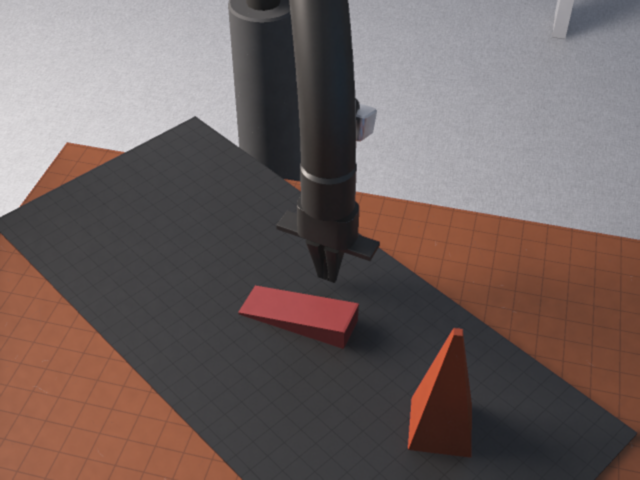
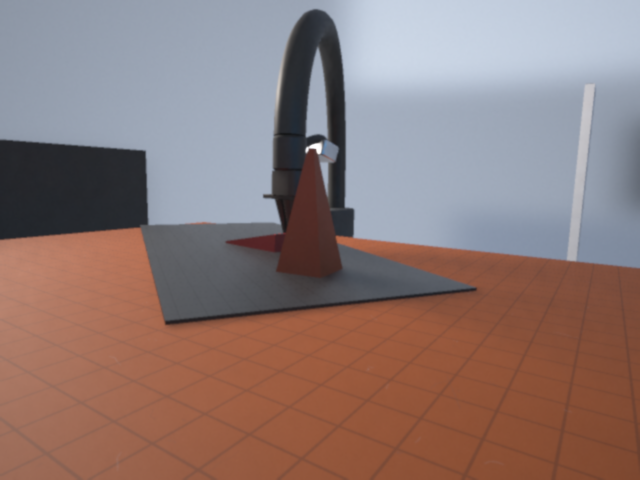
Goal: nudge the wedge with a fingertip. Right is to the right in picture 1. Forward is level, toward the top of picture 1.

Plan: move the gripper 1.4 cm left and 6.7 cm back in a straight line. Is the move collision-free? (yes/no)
no
